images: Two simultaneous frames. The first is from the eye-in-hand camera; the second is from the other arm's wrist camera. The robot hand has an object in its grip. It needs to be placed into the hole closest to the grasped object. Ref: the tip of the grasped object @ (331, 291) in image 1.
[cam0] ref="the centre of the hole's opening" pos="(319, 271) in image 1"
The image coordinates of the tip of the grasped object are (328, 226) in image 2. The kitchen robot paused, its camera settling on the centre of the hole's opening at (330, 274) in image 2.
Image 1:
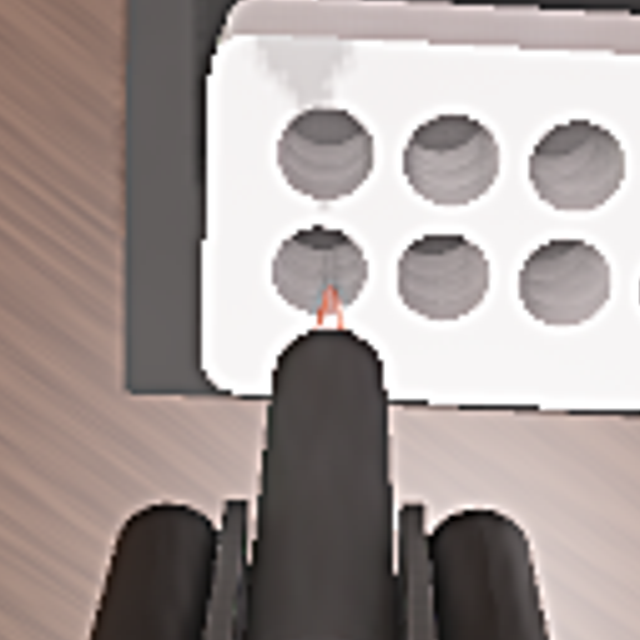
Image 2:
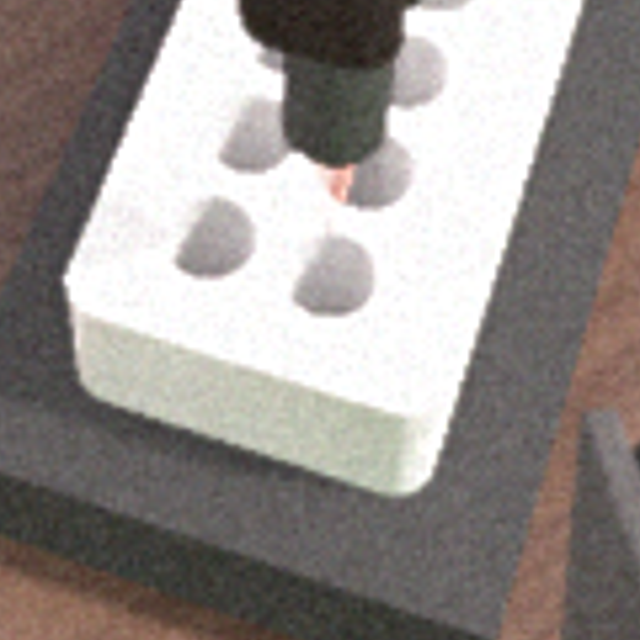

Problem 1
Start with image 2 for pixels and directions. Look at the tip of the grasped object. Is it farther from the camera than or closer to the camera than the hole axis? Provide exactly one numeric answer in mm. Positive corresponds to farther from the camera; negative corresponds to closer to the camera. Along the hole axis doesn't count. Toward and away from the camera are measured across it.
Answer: 1.8

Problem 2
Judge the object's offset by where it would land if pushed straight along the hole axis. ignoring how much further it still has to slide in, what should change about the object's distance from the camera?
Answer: make it closer

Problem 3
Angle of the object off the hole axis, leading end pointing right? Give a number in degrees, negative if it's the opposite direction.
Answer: 0
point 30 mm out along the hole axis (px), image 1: (314, 368)
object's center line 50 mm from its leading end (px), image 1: (325, 491)
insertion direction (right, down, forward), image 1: [-0.02, -0.29, 0.96]
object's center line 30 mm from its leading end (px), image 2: (336, 101)
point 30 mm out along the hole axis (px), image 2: (338, 156)
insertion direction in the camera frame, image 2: [0.01, 0.59, 0.80]
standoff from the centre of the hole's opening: 9.4 mm
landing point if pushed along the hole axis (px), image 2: (326, 261)
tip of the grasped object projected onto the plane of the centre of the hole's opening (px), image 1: (332, 264)
